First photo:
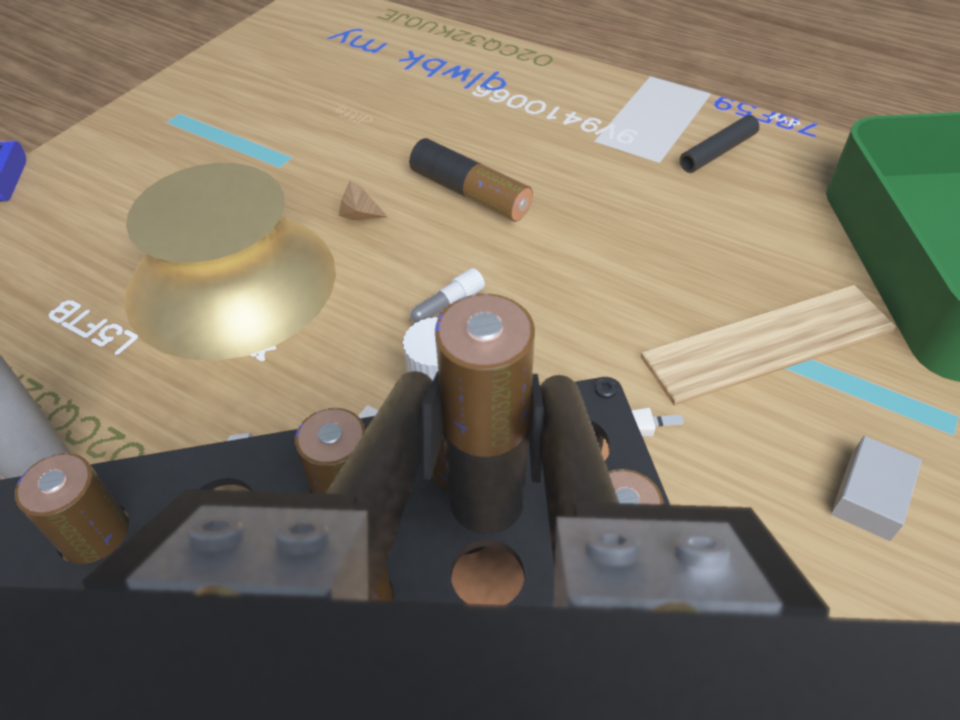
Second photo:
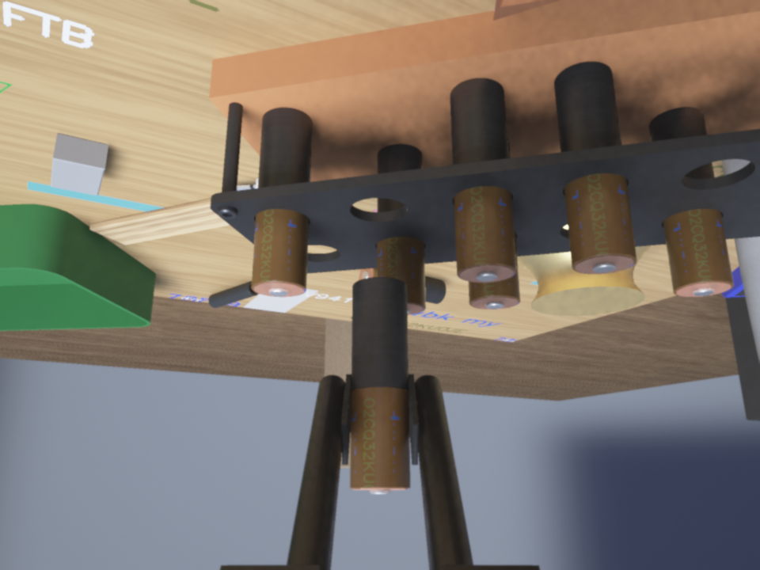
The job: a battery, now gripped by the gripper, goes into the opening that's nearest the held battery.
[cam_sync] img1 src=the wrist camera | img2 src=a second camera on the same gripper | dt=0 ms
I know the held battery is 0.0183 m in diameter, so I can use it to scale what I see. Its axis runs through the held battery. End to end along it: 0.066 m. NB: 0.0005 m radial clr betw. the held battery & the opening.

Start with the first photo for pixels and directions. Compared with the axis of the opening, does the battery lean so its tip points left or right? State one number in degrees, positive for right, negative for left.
0.2
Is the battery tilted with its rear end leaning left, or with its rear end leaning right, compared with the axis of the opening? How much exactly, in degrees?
left, 0.2°
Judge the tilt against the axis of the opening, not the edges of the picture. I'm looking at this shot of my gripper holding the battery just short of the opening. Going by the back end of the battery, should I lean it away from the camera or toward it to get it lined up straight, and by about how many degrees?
Away from the camera, 1.8°
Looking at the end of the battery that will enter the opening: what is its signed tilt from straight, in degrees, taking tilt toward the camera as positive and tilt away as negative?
-1.8°
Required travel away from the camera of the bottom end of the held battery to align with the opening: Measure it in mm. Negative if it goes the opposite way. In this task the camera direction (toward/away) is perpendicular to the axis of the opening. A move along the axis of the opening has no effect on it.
-8.0
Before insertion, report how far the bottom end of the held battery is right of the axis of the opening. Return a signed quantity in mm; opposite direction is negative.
0.0
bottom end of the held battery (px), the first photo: (487, 500)
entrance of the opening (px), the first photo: (487, 573)
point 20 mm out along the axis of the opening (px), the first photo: (487, 537)
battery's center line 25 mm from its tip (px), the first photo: (486, 446)
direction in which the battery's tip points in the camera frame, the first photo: [0.01, 0.62, 0.78]
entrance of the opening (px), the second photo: (378, 210)
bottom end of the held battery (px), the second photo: (379, 285)
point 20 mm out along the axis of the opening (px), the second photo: (378, 267)
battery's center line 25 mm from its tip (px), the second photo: (379, 358)
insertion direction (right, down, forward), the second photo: [0.00, -0.95, 0.30]
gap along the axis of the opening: 23.8 mm
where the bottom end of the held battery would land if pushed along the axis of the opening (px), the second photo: (379, 220)
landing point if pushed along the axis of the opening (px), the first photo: (487, 545)
